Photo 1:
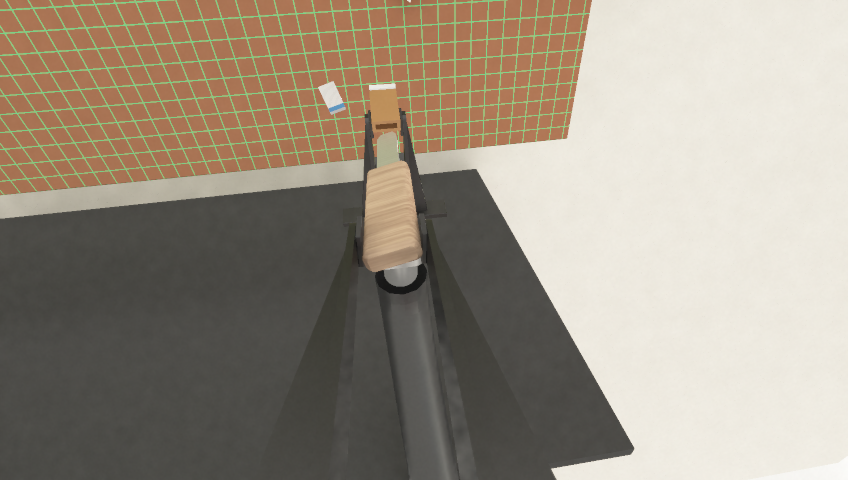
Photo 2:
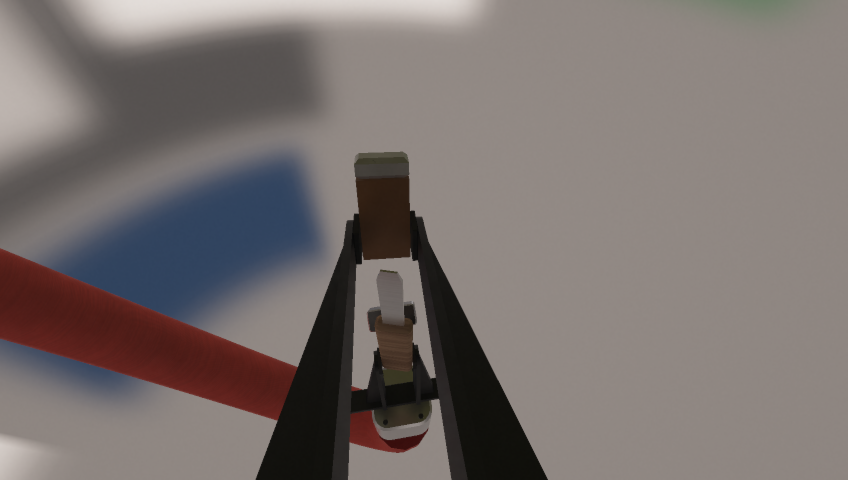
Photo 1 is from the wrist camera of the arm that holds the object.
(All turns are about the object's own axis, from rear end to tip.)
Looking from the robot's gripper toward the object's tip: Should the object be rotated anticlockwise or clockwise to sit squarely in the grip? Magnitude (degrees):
Clockwise, 17°

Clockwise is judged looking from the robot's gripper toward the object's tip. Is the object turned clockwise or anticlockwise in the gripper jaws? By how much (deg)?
Anticlockwise, 17°

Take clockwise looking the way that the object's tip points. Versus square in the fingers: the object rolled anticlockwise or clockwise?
Anticlockwise

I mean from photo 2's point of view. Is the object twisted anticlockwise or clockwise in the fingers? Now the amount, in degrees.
Clockwise, 17°
